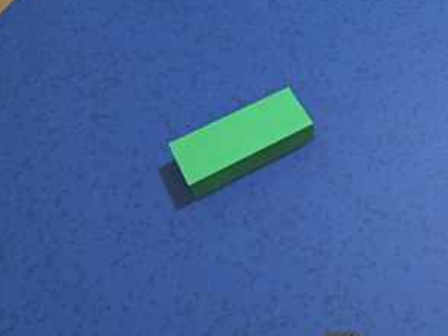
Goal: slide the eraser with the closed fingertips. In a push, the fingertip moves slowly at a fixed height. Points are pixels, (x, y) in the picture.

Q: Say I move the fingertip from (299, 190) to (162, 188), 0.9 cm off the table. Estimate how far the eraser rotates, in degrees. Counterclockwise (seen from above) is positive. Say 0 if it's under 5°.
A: -11
